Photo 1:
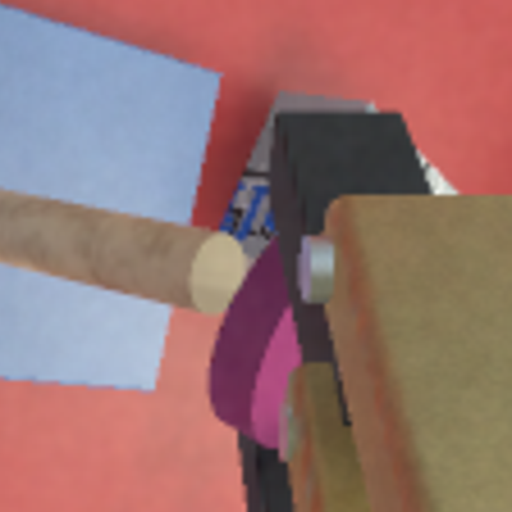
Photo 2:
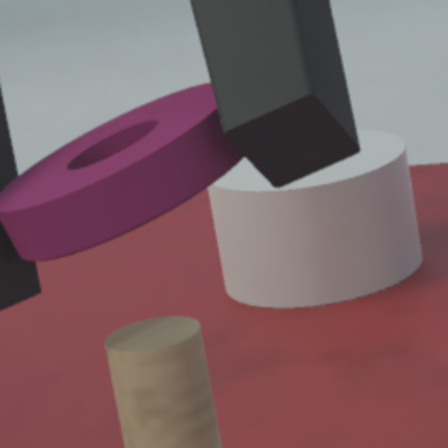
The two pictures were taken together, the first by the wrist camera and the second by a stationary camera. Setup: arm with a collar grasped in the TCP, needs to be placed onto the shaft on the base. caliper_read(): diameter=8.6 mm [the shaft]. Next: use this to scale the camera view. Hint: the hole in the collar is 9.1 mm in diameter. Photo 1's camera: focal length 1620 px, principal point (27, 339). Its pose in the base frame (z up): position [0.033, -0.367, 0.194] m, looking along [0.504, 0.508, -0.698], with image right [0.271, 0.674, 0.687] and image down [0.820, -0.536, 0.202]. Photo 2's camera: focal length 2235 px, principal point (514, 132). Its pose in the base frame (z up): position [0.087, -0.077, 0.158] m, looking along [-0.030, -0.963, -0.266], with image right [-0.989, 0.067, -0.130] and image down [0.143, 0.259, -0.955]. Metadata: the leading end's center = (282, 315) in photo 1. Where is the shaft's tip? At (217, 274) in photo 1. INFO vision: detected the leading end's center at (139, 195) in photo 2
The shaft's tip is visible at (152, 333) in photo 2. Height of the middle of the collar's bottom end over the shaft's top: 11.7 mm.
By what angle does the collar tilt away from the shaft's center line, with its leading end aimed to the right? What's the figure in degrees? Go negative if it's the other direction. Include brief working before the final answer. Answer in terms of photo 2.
Leading end at (139, 195)
10 mm back along its center line: (87, 98)
If it were straight, that would be at (119, 88)
The difference has a component of 33.5 px to the left
At about 11.44 px/mm, that's 33.5 / 11.44 = 2.9 mm
Its back end leans asin(2.9 / 10) = 17° that way, so its leading end points to the right
So: 17
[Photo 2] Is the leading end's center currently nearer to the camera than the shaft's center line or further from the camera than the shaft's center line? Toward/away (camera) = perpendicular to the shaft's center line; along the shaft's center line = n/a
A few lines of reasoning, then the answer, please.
Photo 2: leading end at (139, 195), shaft at (152, 333)
Photo 1: leading end at (282, 315), shaft at (217, 274)
Let g be the gap along the axis, d the offset away from photo 2's camera, and s the offset to the right in photo 2
s ≈ 1.1 mm
In photo 2 it looks 12.4 mm out along the axis: 0.95 g + 0.33 d = 12.4
In photo 1 it looks 2.4 mm across the axis (down is positive): 0.74 d - 0.67 s = 2.4
Solving: g = 11.6 mm, d = 4.2 mm
So: Further
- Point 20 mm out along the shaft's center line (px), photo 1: (383, 311)
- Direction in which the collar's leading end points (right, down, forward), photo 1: [-0.73, -0.44, 0.52]
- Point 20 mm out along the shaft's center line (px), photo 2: (112, 119)
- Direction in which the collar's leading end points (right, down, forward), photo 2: [0.42, 0.87, 0.26]
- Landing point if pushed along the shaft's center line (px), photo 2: (161, 316)
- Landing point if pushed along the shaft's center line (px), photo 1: (189, 293)
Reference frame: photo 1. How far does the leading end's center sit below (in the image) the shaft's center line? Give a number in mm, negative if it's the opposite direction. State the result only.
2.5
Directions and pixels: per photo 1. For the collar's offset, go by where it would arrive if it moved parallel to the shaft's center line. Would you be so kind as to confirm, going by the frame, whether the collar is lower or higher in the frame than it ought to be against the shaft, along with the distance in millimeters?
Lower, 2.5 mm
